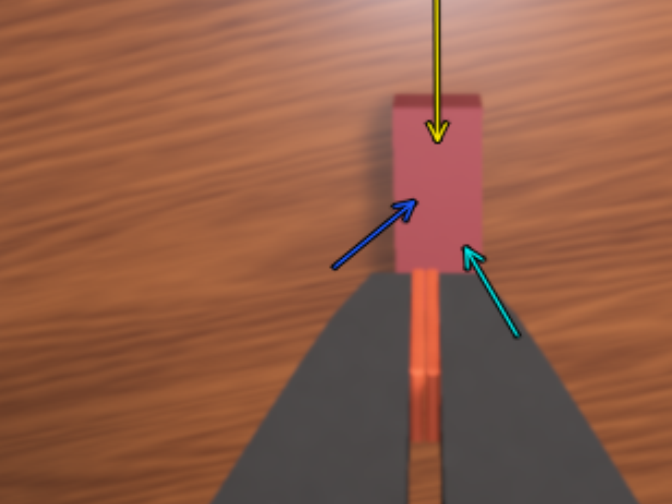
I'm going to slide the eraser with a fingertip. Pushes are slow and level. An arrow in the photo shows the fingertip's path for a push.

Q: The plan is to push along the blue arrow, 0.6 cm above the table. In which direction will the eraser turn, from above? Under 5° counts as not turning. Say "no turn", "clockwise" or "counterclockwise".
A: no turn
